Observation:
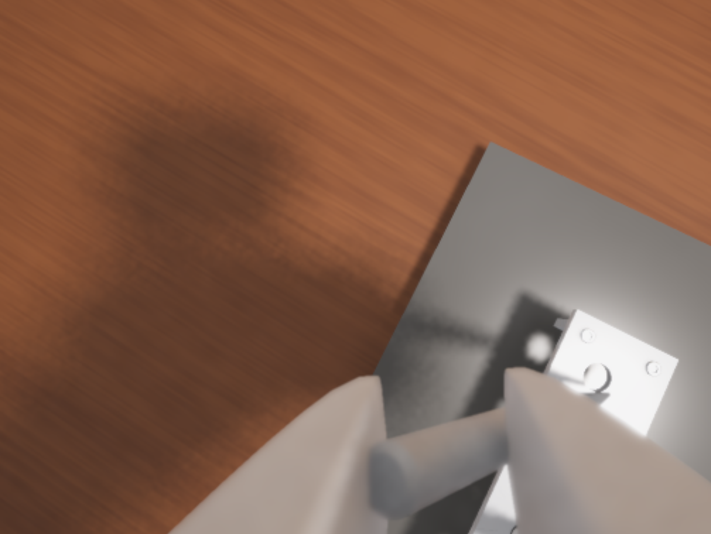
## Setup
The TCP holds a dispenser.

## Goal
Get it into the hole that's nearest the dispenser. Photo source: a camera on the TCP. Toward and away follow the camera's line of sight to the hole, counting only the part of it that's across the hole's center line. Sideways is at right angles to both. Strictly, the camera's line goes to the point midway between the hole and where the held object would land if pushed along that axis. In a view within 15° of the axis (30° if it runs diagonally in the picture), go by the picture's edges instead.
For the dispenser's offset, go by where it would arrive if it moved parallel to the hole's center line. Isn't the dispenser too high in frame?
No
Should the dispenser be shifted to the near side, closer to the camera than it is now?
Yes
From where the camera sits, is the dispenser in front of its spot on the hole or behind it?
behind
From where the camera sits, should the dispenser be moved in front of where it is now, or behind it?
in front
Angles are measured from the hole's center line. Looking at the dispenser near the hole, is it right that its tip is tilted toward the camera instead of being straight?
No
